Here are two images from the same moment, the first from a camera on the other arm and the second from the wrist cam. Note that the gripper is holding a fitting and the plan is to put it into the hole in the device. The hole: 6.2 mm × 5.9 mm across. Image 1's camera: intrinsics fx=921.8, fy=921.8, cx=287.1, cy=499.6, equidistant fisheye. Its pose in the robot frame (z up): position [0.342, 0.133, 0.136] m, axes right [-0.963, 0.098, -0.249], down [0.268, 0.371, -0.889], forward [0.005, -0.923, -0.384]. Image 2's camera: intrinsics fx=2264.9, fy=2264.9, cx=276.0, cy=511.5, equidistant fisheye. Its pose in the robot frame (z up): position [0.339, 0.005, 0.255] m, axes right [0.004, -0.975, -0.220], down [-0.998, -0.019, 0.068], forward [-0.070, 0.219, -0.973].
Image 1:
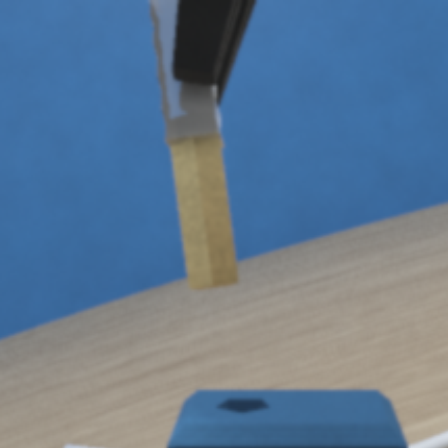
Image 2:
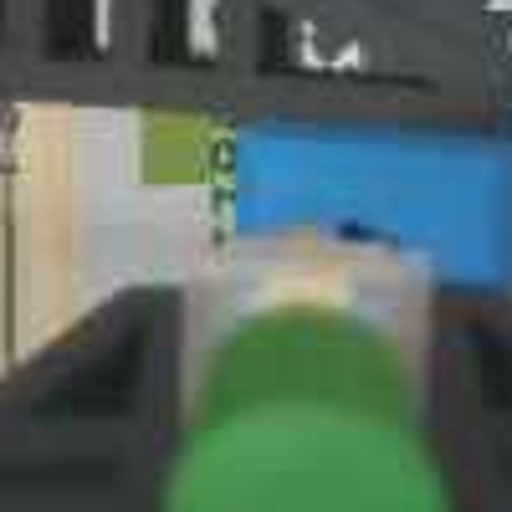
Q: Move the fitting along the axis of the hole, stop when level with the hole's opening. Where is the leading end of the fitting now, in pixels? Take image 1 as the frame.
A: (217, 407)

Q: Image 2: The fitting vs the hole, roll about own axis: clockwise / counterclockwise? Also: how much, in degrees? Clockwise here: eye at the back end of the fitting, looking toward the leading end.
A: Counterclockwise, 1°

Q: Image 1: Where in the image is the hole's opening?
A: (243, 405)

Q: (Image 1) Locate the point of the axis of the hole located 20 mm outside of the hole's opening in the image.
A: (241, 228)

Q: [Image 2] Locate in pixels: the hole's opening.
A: (359, 265)

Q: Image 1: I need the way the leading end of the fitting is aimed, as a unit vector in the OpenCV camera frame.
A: [0.13, 0.97, 0.18]

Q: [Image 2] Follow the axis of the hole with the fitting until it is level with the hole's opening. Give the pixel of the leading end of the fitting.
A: (347, 221)

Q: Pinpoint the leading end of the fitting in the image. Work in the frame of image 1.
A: (214, 286)

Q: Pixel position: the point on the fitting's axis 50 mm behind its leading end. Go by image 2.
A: (305, 392)

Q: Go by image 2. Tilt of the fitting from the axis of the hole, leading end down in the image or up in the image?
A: Down

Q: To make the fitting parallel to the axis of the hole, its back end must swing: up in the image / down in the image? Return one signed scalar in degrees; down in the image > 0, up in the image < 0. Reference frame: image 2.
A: 7

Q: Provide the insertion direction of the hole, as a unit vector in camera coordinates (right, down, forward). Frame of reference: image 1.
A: [0.00, 0.93, 0.37]

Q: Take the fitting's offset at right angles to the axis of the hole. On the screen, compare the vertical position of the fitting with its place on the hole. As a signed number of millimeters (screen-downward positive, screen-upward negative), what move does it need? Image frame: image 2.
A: +3.0 mm

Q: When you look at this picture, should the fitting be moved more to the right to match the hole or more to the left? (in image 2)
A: right

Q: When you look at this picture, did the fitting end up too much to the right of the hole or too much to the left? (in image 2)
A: left

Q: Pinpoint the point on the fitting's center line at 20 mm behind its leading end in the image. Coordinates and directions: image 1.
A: (191, 110)

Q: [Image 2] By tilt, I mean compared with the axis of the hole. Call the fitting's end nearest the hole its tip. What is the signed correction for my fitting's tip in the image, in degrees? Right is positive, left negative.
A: 12°

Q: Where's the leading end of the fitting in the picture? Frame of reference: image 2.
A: (305, 265)

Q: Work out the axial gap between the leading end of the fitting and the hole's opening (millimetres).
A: 13.8 mm

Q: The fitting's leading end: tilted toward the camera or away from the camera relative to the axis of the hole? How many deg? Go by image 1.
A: Toward, 12°

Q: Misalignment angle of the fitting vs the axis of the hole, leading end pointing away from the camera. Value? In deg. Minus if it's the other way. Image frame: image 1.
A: -12

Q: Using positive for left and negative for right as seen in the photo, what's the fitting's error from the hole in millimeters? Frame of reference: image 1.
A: +3.0 mm
